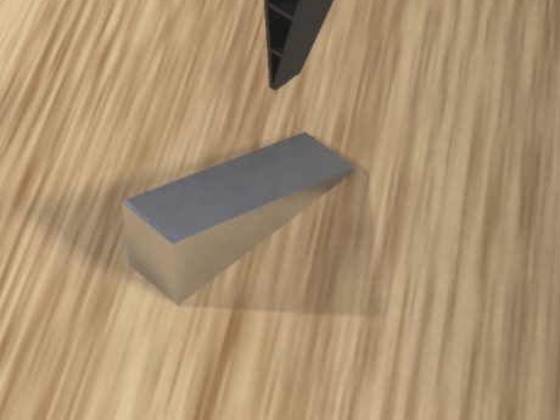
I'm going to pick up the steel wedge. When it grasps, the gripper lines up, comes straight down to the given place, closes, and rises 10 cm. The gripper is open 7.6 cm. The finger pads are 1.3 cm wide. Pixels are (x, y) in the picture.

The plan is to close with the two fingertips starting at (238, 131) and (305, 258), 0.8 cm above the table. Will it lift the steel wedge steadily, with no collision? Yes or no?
No
